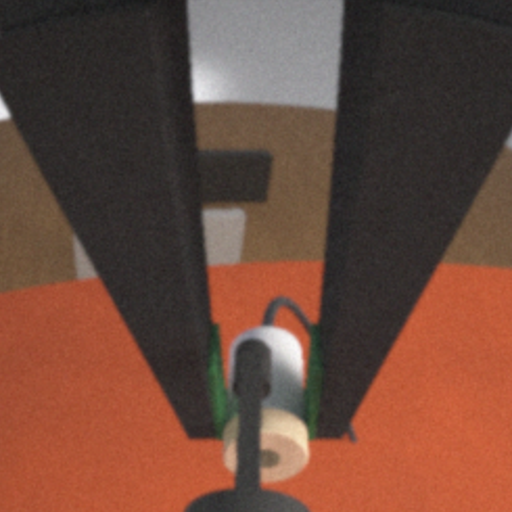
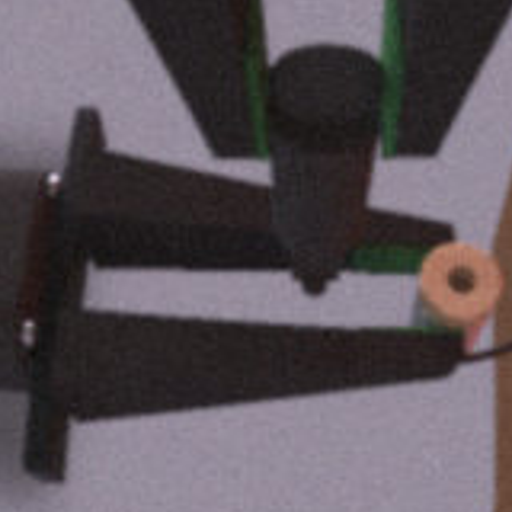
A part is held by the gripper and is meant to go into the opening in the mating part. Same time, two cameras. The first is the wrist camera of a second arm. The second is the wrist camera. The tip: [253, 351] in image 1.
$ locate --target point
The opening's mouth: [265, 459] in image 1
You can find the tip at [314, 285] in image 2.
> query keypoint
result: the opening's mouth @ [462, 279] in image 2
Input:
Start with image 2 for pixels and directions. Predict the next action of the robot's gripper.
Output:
Swing the part's back end 2.5° left, pivoting on its tip. Shift the part 30.8 mm right and 8.3 mm to the far side. Then slide it straight in.
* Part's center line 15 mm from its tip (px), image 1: [250, 425]
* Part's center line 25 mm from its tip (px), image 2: [317, 231]
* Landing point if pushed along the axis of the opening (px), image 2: [314, 289]
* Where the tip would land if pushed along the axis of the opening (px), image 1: [253, 340]

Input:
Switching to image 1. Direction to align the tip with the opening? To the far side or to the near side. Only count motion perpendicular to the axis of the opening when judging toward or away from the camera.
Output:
Far side

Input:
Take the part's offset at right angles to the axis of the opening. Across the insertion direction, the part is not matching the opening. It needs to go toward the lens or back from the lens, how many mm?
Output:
Back from the lens, 31.8 mm.
